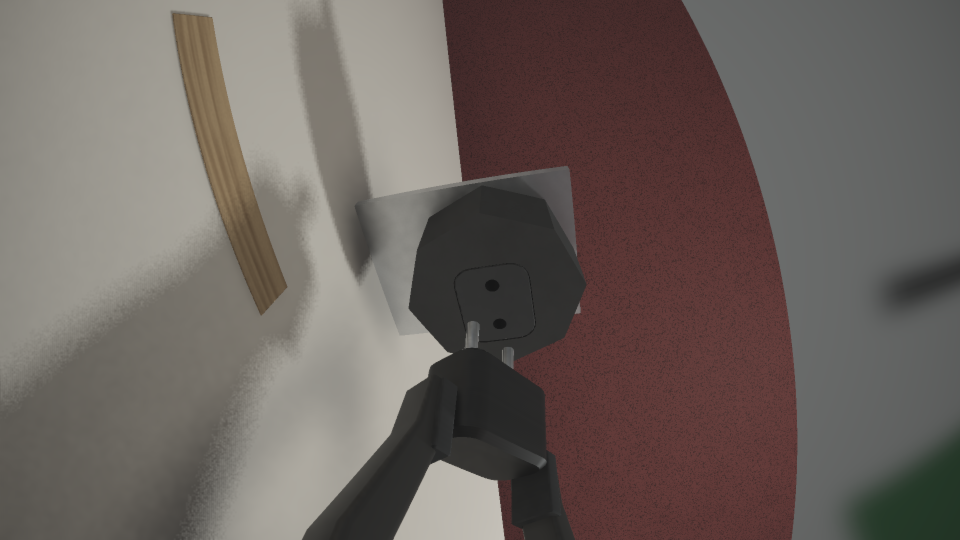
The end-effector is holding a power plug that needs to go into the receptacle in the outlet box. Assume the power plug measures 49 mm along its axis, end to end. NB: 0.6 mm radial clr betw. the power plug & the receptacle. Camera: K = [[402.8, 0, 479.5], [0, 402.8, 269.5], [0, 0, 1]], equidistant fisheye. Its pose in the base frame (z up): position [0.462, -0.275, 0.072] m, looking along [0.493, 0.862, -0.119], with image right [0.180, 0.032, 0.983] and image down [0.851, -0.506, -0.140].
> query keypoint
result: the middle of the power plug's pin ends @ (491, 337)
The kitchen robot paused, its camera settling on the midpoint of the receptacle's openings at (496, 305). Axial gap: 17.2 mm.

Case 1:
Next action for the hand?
Tilt the power plug's tail end 11° nearer to the camera, pivoting on its tip. Roll it 32° clockwise, as seen from its tail end. Shift the power plug 1.7 mm to the right and 2.1 mm nearer to the camera. Then push it straight in.
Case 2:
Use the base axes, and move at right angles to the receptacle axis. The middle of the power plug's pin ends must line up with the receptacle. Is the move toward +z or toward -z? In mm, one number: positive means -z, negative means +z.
-2.0
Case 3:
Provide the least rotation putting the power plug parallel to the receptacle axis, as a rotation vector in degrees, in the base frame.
[-4, 0, -11]
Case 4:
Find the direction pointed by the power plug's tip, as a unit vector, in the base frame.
[-0.19, 0.98, 0.07]
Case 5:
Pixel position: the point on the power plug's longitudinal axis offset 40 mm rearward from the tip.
(485, 436)
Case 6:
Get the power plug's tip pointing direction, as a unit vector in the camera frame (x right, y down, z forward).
[0.06, -0.66, 0.75]
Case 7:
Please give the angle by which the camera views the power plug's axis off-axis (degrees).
51°
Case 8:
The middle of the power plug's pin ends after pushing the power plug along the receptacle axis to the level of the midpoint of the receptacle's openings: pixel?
(491, 309)
